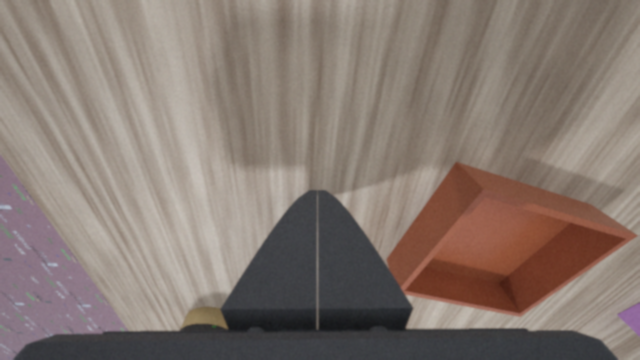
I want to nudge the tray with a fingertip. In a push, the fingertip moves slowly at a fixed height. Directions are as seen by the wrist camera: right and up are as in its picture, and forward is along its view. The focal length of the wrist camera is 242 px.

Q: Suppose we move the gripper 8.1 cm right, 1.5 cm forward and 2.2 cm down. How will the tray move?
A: It slides along with almost no turn.

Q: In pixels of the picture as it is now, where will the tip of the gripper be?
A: [435, 227]

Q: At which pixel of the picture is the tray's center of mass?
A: [488, 244]
